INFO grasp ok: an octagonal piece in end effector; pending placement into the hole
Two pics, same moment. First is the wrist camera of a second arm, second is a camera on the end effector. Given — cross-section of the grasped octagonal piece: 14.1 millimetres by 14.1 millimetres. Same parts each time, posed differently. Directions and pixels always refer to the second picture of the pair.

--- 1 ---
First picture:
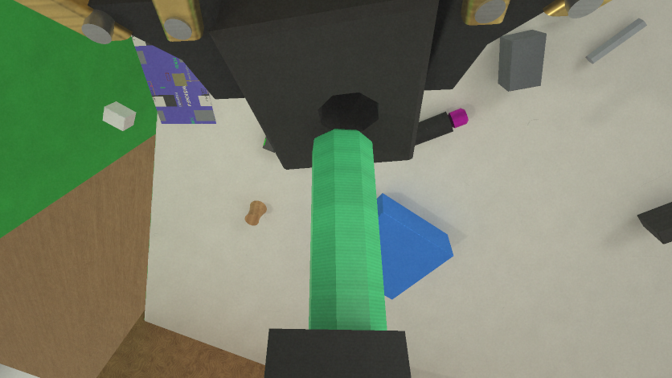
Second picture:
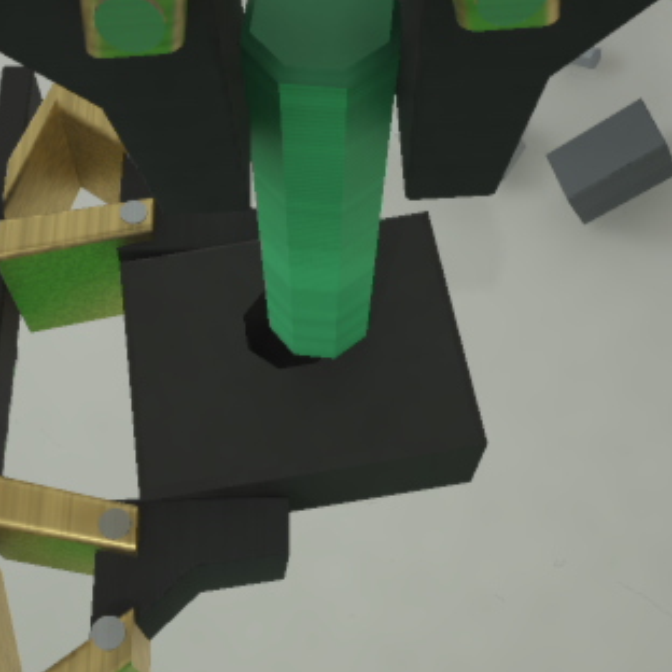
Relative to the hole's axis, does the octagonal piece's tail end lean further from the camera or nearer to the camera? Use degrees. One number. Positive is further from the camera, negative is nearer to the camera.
0
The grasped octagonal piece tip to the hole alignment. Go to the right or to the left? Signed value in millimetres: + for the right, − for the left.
-4.4
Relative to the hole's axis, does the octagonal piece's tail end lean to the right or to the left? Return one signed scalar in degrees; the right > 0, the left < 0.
+2
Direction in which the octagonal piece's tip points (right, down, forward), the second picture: [0.02, 0.37, 0.93]

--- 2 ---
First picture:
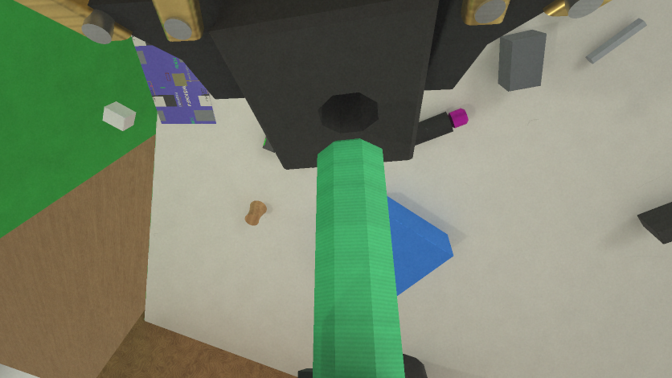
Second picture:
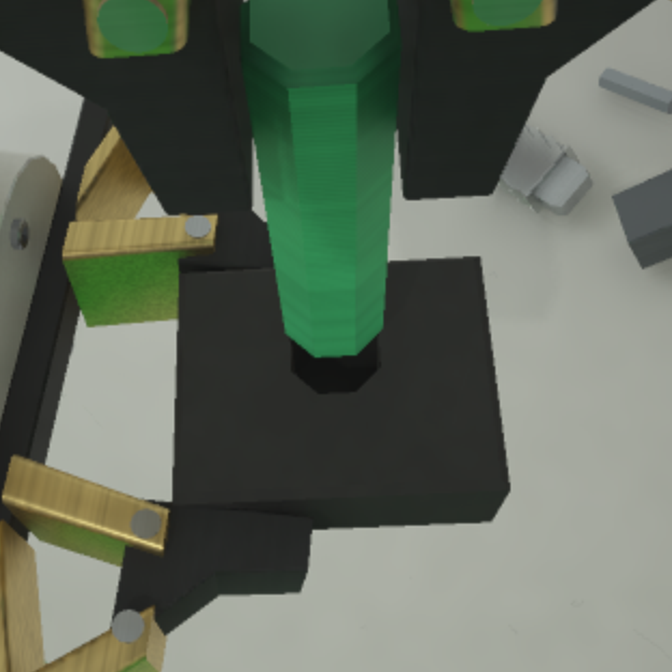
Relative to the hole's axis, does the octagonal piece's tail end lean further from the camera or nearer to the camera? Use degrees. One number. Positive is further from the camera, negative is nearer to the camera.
0
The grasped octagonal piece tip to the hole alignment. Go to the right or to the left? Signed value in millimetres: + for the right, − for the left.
0.0
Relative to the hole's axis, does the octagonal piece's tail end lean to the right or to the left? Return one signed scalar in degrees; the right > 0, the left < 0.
0
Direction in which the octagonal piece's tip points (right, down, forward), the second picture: [0.07, 0.37, 0.93]

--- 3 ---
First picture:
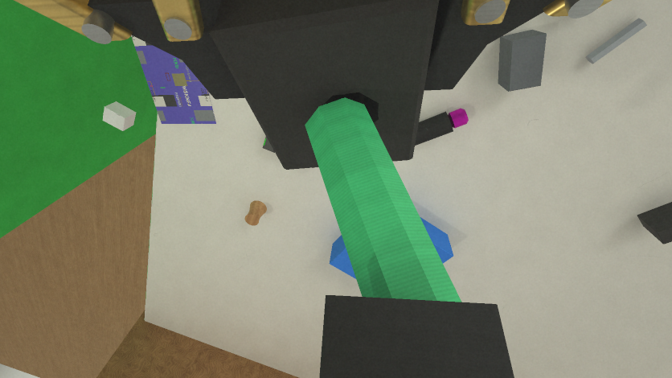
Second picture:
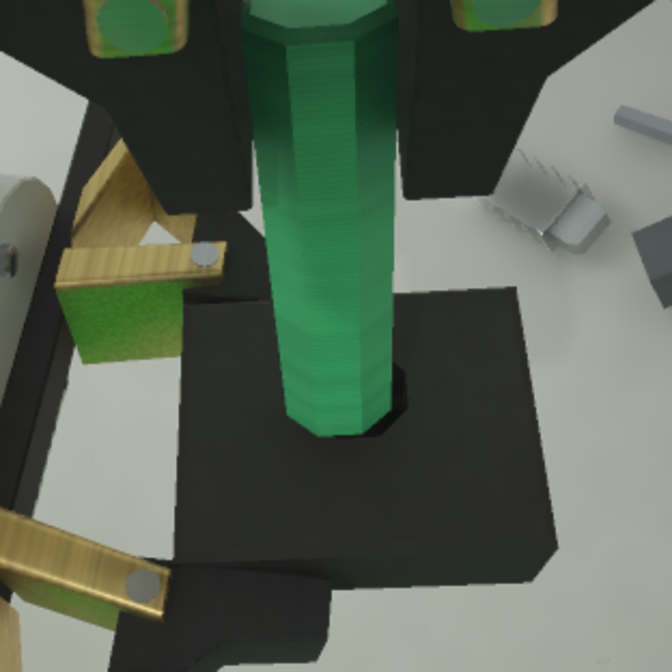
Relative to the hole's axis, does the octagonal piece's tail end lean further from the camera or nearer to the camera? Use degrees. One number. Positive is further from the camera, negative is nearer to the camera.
+17
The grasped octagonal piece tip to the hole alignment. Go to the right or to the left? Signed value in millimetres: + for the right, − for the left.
+2.6
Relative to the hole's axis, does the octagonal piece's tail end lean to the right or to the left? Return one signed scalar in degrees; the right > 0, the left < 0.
-1
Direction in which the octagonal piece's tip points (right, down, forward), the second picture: [0.07, 0.66, 0.75]

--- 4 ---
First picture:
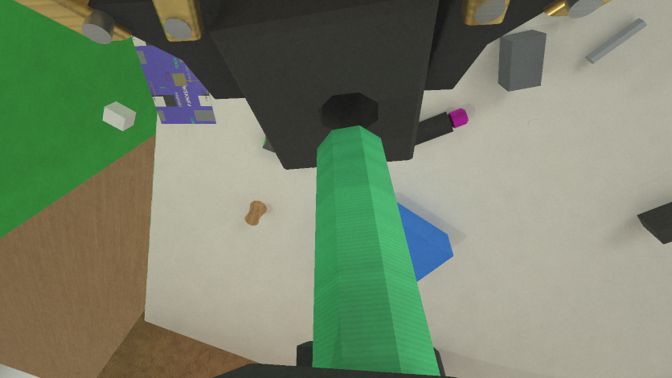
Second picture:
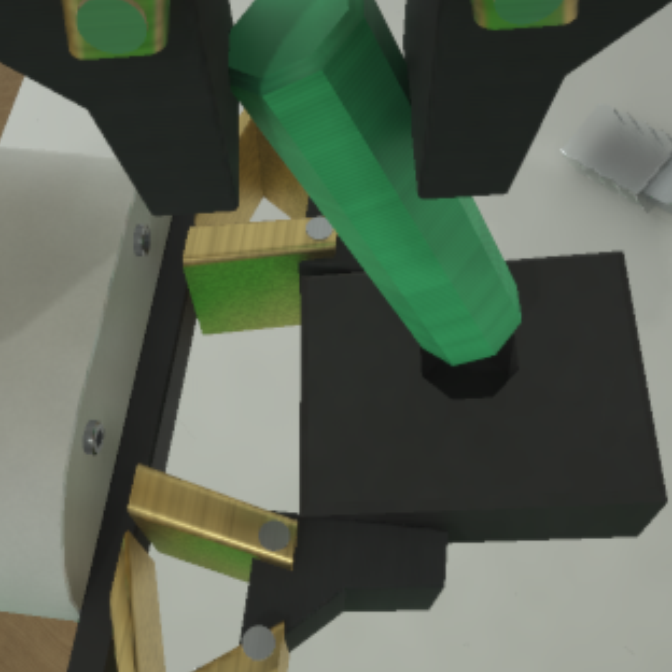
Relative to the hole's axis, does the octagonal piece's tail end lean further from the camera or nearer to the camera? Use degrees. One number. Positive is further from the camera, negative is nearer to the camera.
+1
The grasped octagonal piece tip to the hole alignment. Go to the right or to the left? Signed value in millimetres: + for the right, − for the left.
0.0
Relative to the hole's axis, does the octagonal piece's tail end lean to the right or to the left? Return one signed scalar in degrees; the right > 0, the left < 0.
-20
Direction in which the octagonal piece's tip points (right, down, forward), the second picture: [0.48, 0.40, 0.78]

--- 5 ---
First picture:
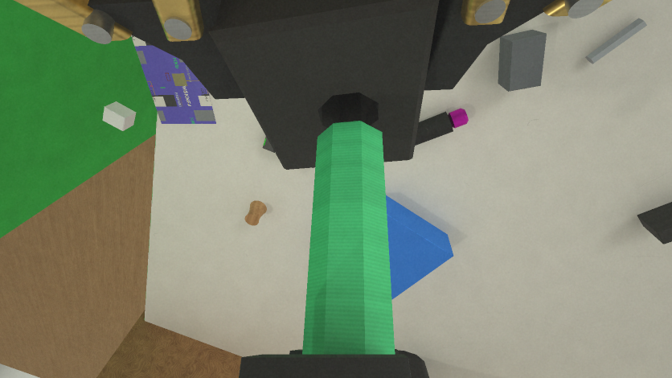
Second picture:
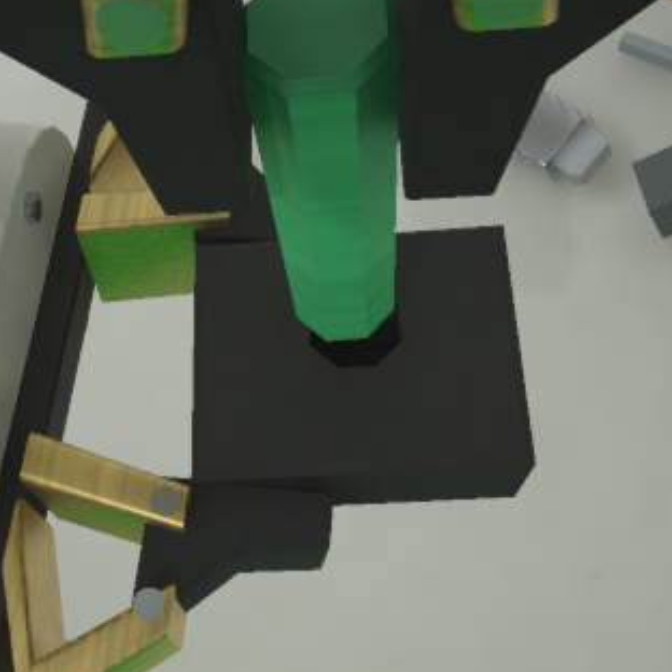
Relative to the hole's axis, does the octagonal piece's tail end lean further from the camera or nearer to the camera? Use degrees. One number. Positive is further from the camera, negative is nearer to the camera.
-2
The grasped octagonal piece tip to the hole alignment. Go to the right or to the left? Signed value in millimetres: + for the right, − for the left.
+1.5
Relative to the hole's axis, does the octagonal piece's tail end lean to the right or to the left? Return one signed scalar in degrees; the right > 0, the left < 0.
-1
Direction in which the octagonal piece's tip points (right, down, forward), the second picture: [0.10, 0.31, 0.95]
